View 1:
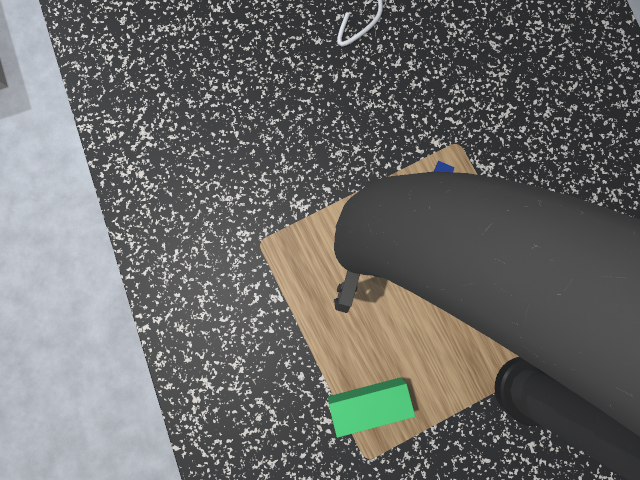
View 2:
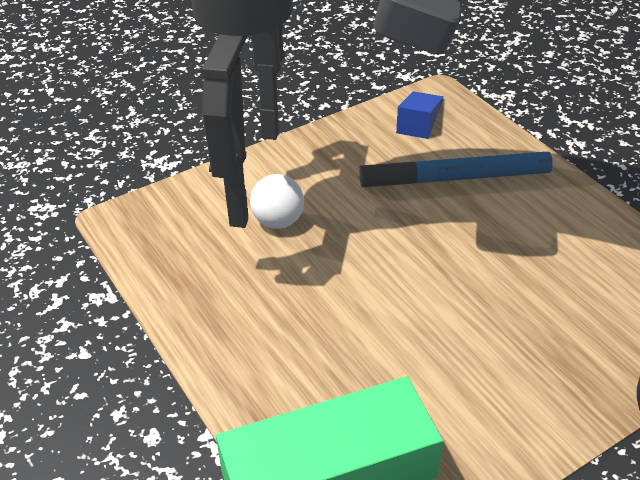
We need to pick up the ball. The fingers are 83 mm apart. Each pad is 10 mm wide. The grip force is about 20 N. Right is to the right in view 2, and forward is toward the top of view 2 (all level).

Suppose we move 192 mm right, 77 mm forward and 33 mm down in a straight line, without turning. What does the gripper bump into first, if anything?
The wedge
